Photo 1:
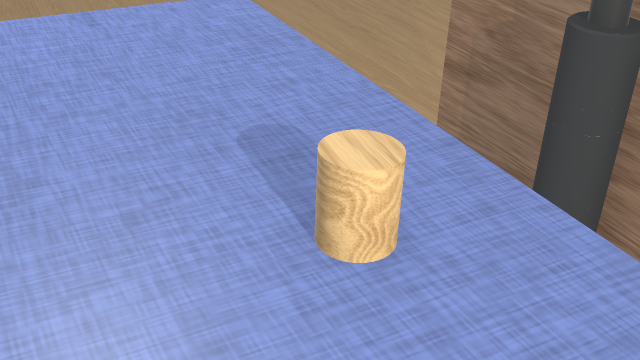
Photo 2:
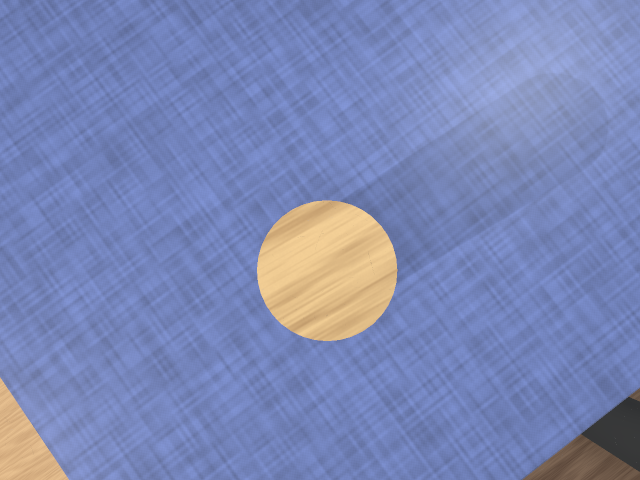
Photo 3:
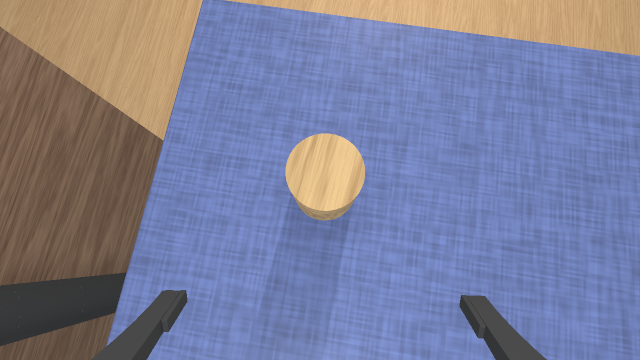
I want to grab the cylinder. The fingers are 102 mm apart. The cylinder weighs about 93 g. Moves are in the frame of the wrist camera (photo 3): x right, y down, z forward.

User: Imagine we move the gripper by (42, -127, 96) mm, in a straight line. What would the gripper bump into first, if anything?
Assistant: Nothing

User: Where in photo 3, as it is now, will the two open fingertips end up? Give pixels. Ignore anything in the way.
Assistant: (308, 54) and (461, 55)

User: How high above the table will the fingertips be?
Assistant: 88 mm
